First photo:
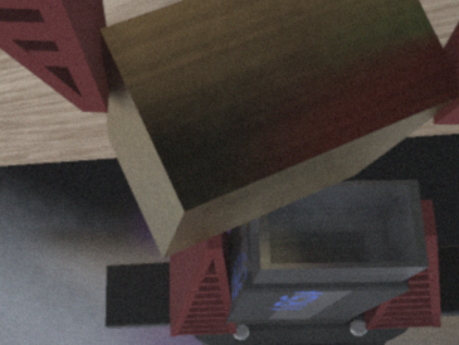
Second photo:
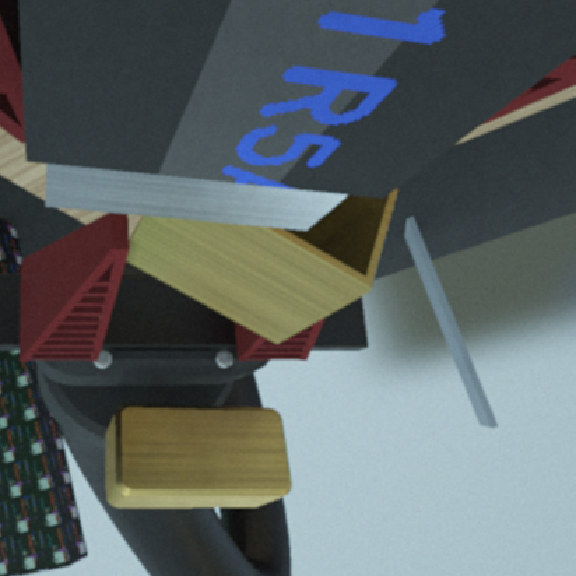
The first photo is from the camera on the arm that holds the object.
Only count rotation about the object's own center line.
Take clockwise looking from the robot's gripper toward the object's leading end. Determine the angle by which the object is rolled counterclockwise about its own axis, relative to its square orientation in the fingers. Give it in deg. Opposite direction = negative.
+27
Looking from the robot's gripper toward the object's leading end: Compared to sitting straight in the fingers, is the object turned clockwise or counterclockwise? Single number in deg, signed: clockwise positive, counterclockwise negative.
-27
